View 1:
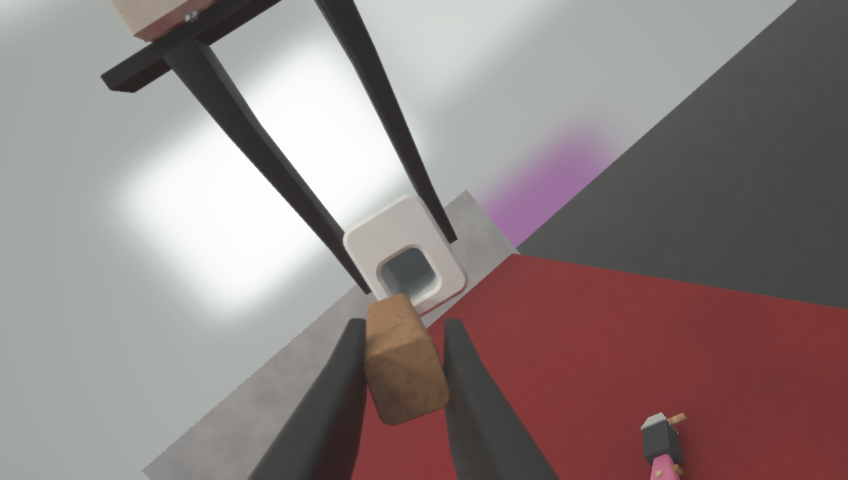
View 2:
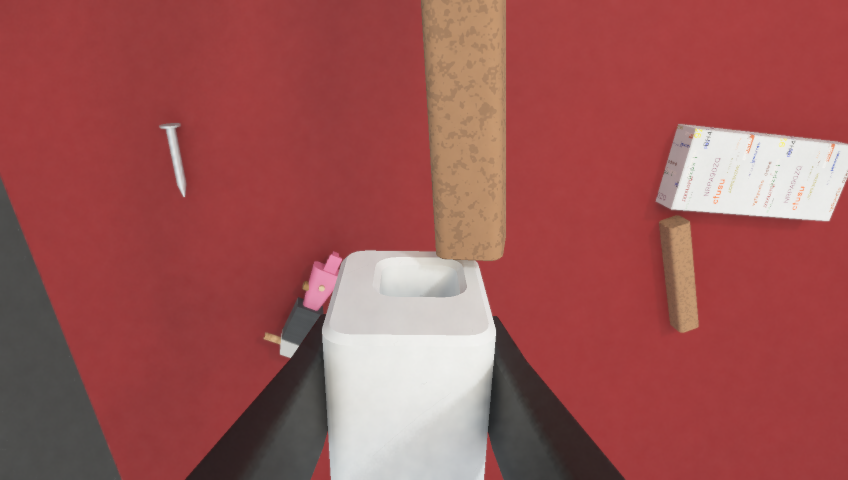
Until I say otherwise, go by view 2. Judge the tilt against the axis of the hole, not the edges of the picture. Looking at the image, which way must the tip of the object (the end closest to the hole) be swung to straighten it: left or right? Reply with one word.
left
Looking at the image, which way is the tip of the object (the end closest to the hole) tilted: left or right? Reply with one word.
right
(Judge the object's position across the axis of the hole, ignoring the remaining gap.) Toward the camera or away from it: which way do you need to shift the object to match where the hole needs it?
Toward
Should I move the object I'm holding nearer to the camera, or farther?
I should move it nearer.
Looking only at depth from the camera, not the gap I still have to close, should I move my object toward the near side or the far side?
Toward the near side.
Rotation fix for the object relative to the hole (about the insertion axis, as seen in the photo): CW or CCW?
CCW
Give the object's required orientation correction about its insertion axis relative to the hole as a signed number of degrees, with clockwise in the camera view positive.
-12.6°
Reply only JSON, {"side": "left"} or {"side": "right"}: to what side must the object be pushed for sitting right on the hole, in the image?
{"side": "left"}
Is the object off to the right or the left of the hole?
It's off to the right.
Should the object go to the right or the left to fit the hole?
It should go to the left.
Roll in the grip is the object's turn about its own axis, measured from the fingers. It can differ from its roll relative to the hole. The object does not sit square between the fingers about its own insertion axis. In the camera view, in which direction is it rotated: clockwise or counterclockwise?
Counterclockwise
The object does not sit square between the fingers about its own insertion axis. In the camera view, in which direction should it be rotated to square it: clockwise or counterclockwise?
Clockwise
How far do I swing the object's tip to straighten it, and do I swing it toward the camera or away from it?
2.7°, toward the camera
